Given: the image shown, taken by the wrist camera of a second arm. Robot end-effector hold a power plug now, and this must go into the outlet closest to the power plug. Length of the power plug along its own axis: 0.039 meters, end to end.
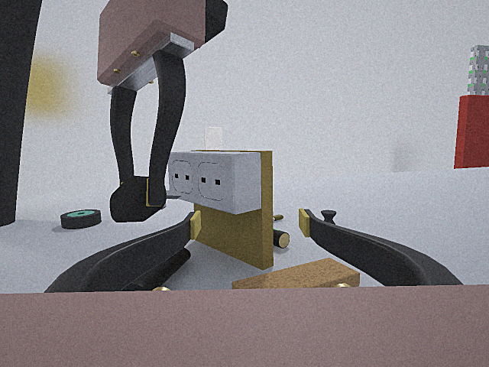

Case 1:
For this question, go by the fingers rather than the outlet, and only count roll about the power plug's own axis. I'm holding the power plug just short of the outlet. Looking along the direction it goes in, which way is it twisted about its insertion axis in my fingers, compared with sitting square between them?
Counterclockwise

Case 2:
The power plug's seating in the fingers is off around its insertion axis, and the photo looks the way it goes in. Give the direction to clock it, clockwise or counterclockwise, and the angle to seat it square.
clockwise, 22°

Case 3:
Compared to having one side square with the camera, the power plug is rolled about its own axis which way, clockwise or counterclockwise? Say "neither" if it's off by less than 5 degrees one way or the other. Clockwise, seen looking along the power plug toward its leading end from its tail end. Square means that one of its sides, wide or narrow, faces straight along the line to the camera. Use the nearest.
Counterclockwise

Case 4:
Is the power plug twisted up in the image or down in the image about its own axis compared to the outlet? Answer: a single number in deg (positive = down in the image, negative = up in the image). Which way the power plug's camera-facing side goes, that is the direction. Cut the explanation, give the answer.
-30

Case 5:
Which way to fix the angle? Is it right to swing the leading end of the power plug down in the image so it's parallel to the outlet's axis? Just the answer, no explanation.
No

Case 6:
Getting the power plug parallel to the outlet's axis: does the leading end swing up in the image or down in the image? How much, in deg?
Up, 10 degrees

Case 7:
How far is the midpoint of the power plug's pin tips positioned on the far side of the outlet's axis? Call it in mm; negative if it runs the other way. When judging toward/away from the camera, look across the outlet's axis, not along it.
-8.5

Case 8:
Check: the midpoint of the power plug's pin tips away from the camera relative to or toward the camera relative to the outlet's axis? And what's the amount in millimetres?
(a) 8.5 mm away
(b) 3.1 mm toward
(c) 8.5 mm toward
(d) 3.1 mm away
c

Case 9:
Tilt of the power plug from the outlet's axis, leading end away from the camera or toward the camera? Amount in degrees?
Away, 6 degrees
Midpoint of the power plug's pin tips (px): (171, 200)
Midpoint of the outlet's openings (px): (210, 181)
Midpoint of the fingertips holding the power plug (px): (139, 206)
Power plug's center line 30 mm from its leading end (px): (134, 199)
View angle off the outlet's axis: 56 degrees
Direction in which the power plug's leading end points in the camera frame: [0.68, 0.06, 0.73]
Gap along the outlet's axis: 44.4 mm
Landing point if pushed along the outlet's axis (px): (217, 192)
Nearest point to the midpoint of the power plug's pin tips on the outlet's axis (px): (164, 187)
